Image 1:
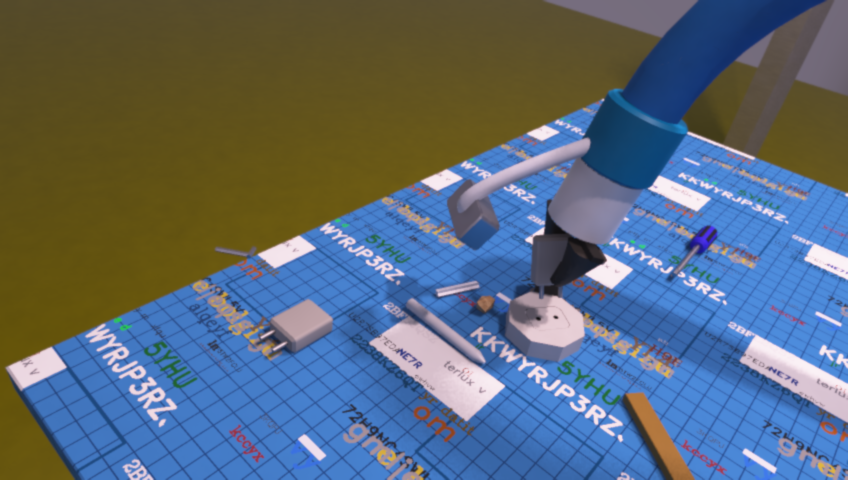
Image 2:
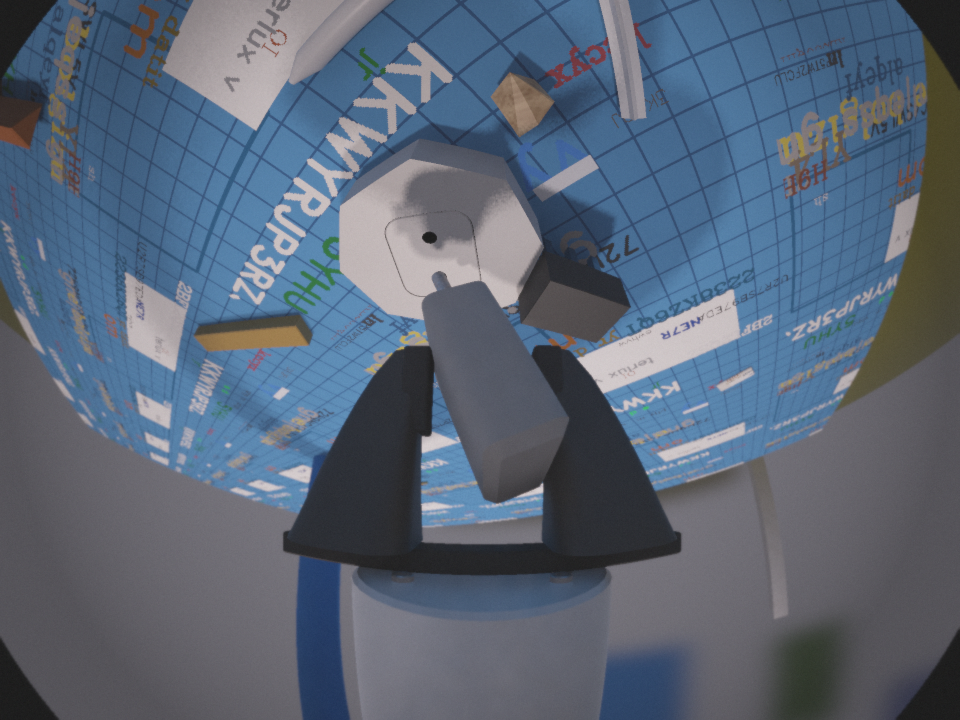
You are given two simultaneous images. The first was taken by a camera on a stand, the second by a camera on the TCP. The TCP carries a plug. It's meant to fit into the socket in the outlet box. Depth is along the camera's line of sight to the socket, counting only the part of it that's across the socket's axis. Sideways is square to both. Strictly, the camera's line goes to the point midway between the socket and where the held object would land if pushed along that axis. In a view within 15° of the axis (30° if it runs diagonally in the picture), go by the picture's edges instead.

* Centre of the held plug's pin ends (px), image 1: (550, 298)
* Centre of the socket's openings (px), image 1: (547, 318)
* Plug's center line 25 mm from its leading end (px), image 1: (552, 273)
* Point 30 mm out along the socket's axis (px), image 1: (554, 295)
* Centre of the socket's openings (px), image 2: (435, 258)
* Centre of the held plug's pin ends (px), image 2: (440, 299)
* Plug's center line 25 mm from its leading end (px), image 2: (466, 354)
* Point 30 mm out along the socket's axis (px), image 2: (426, 318)
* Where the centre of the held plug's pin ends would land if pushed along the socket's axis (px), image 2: (445, 255)
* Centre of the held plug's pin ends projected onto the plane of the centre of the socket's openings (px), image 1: (545, 315)

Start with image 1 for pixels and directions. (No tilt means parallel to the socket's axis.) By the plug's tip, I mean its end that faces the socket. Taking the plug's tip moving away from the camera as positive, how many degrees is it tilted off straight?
-17°

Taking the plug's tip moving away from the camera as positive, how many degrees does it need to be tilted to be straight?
17°

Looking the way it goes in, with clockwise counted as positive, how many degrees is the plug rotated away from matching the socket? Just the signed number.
+6

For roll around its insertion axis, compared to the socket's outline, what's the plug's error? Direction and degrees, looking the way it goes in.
Clockwise 6°

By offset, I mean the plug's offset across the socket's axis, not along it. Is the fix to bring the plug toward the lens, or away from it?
Toward the lens, 3.1 mm.

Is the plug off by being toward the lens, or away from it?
Away from the lens, 3.1 mm.

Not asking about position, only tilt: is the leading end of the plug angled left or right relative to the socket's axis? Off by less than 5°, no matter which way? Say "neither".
Right

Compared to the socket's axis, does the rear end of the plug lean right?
No

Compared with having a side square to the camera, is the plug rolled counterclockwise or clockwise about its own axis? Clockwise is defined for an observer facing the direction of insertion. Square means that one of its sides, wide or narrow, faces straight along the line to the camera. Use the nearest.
Counterclockwise
